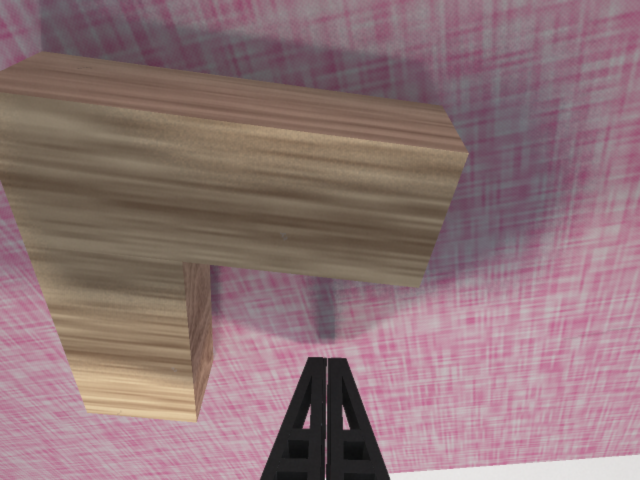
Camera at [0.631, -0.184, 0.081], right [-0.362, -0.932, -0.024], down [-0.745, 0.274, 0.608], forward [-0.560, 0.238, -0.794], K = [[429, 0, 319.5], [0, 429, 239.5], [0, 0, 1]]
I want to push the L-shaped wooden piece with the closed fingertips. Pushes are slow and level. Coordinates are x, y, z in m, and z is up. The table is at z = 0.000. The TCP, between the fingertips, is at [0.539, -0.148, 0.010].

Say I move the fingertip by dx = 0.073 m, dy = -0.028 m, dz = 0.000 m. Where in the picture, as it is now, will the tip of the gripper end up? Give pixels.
[330, 68]

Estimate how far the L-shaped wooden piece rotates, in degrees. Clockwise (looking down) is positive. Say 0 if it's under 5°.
-40

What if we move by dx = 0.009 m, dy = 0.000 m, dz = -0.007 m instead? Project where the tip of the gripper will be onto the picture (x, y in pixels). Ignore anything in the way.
[315, 327]

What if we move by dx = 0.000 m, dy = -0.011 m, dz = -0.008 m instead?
[364, 336]
